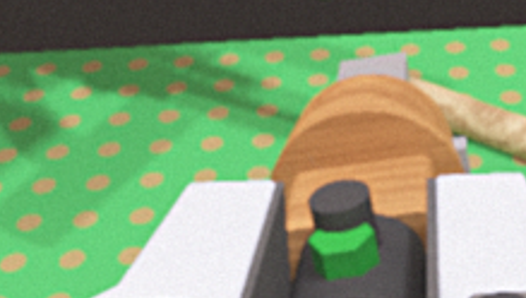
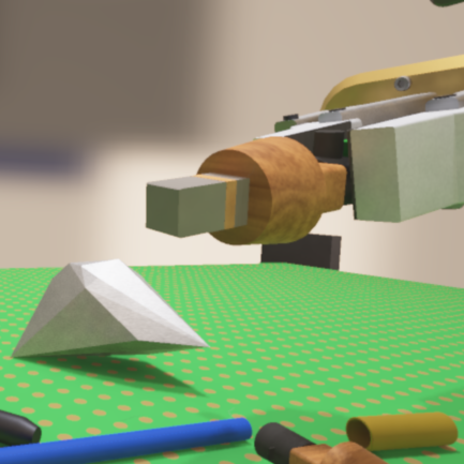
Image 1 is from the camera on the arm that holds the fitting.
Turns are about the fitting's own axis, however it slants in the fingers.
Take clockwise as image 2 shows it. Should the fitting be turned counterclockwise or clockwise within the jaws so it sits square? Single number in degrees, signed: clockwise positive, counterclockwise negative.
-7
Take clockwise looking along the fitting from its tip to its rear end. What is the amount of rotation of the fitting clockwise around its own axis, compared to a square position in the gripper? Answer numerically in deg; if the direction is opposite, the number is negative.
+7
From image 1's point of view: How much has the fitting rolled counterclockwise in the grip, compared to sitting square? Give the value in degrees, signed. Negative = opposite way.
+7
